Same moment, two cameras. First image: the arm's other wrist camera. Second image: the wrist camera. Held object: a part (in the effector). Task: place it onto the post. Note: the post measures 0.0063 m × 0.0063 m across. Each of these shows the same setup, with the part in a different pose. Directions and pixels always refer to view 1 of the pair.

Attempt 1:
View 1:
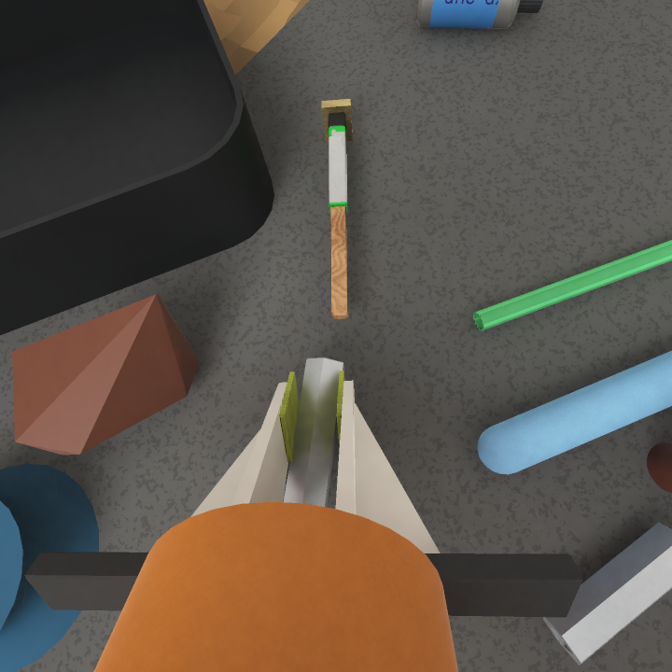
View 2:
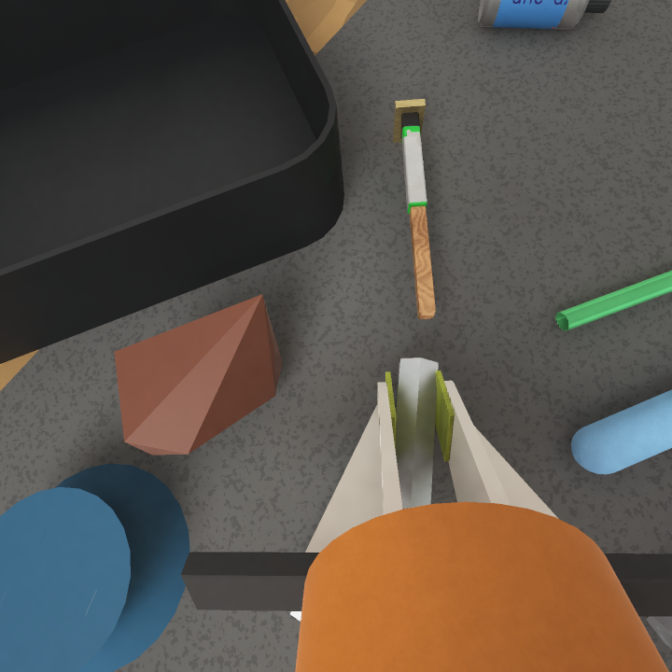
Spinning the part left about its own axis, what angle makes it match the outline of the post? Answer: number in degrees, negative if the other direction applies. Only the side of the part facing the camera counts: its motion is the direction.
0
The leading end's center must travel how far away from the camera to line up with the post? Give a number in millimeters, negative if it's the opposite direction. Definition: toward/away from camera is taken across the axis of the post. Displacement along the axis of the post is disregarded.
3
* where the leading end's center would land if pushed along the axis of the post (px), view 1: [325, 314]
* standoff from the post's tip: 19 mm

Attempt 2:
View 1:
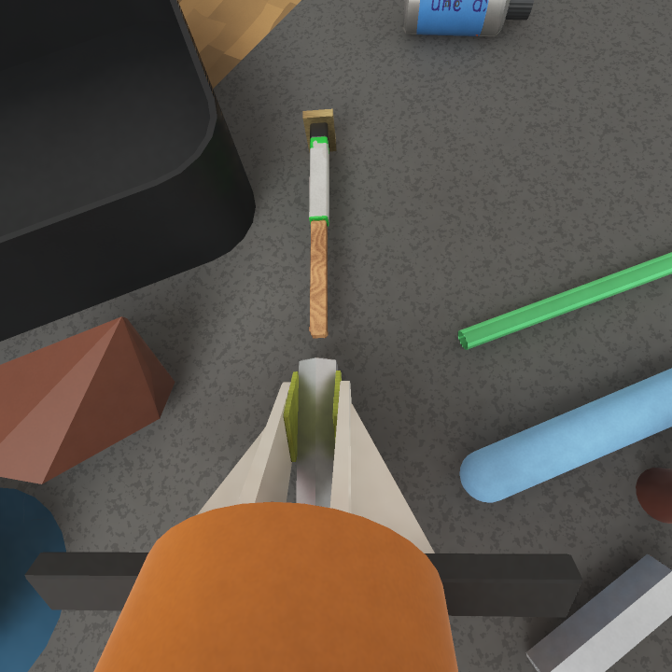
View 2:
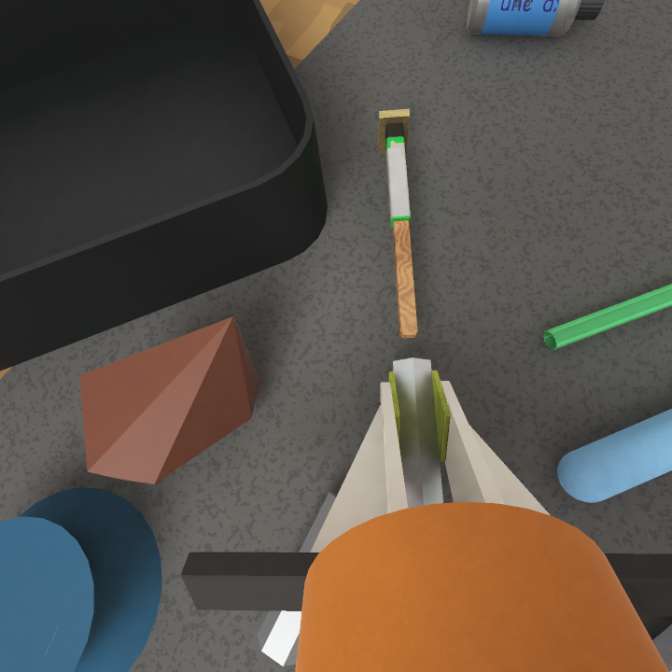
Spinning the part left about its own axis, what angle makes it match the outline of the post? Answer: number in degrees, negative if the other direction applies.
0
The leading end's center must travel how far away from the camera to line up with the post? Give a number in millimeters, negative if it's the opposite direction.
0
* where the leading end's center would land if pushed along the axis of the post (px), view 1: [318, 336]
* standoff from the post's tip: 10 mm

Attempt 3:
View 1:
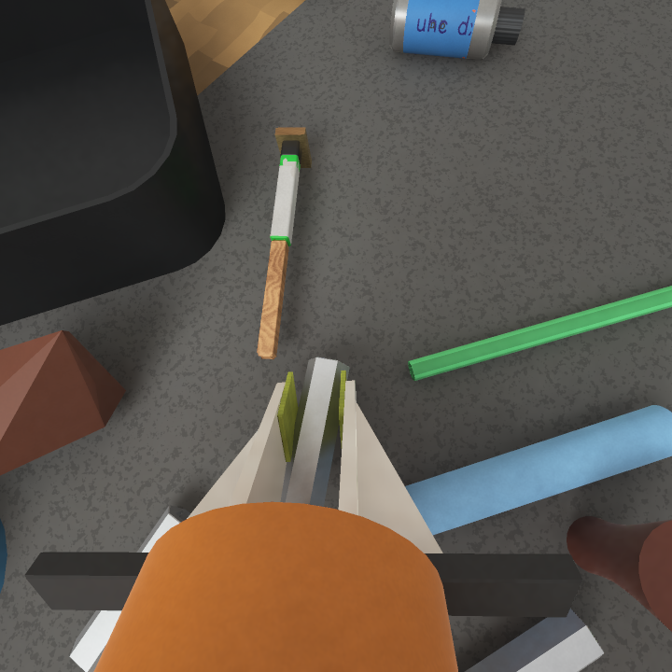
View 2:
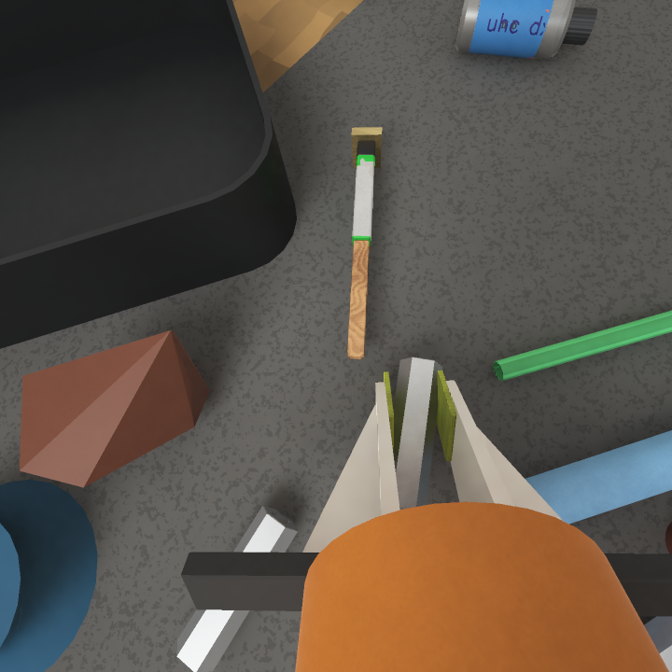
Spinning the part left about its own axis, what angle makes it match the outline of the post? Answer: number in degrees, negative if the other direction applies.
-31
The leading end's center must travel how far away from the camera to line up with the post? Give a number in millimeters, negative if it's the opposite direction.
7
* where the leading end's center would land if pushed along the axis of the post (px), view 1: [329, 358]
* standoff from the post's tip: 2 mm

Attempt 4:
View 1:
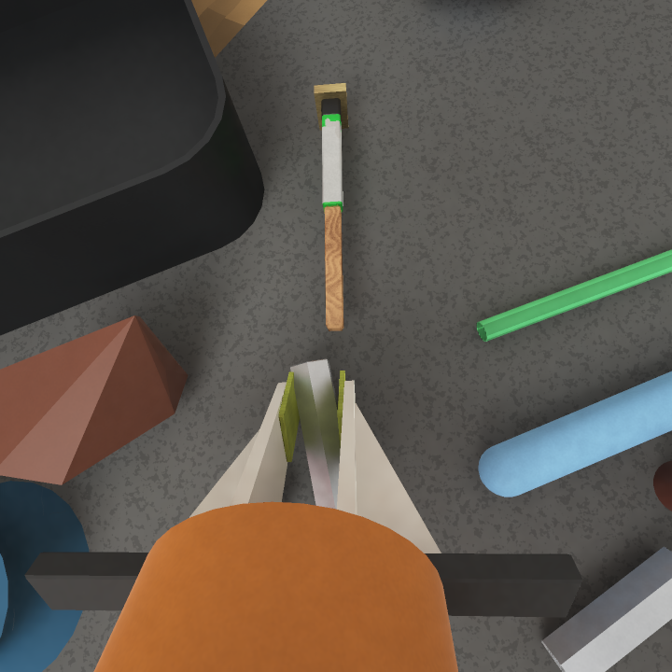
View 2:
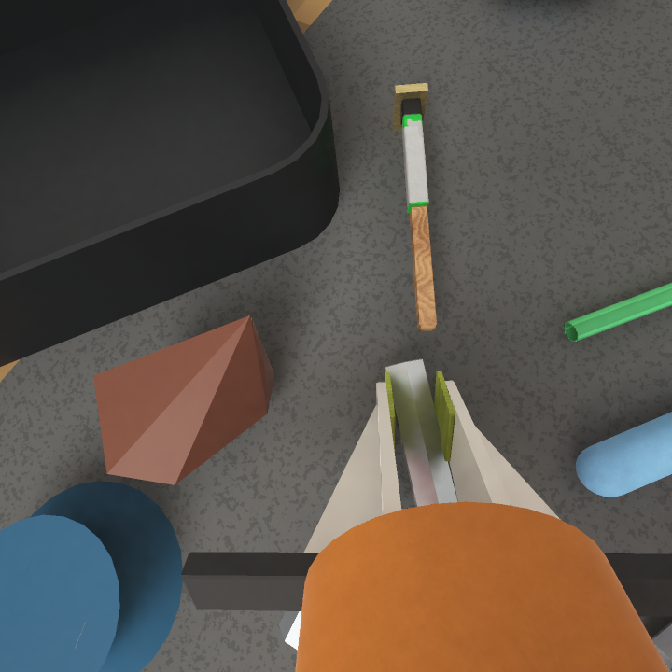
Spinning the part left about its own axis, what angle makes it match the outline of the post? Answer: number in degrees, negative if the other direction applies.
0
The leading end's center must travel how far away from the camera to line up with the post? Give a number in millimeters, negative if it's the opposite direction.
-2
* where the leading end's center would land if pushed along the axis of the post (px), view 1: [309, 331]
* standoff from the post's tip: 12 mm
